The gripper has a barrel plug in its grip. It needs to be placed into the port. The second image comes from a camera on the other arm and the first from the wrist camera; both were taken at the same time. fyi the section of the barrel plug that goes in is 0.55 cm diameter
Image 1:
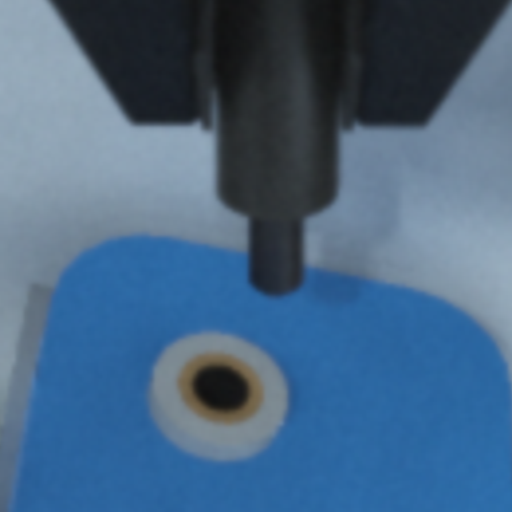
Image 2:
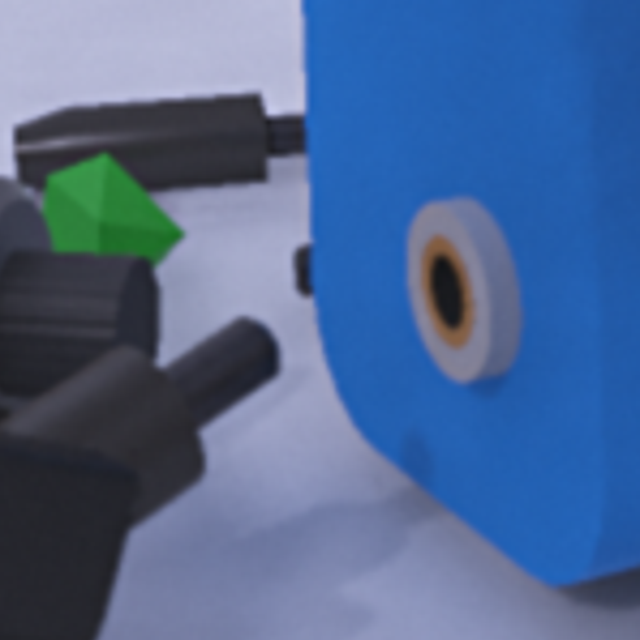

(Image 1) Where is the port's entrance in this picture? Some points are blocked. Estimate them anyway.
(221, 388)
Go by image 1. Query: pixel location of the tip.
(276, 286)
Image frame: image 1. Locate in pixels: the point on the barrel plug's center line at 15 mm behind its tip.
(277, 150)
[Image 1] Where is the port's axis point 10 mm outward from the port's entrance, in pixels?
(243, 329)
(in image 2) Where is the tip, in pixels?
(265, 341)
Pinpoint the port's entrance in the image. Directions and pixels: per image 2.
(447, 291)
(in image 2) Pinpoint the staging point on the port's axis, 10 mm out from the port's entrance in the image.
(334, 314)
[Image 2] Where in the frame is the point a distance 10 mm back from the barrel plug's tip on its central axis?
(166, 409)
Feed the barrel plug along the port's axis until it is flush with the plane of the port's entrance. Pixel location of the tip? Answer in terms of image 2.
(436, 307)
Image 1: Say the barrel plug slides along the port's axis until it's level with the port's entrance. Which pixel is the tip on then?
(240, 377)
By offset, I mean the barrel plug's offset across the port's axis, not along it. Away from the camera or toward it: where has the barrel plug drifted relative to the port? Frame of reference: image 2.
Away from it
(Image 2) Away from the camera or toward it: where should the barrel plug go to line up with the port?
Toward it
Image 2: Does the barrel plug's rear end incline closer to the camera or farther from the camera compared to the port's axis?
closer
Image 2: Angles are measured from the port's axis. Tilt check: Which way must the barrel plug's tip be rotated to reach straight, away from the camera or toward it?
The tip must be rotated 8° toward the camera.
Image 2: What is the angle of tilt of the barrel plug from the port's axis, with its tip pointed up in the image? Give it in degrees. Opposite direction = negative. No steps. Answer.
20
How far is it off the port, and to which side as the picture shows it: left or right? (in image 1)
2 mm to the right
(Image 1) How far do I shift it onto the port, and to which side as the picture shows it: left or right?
2 mm to the left
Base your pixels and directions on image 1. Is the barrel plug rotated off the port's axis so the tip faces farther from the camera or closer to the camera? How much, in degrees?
13 deg closer
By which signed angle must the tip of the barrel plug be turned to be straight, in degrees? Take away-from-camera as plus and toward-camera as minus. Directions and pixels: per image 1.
+13°
